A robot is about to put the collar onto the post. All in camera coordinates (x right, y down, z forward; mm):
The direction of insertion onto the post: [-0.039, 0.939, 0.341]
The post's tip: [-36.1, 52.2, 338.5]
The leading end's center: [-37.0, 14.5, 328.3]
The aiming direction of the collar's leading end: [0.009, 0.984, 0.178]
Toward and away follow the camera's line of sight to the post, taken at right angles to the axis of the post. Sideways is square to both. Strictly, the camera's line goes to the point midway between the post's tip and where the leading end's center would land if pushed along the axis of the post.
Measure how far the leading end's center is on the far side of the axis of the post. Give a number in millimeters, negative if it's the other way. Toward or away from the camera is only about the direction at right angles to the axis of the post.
3.5
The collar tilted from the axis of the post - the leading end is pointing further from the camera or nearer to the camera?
nearer
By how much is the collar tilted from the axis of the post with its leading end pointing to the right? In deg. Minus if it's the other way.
1.8
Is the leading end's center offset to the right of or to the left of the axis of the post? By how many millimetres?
left, 2.1 mm
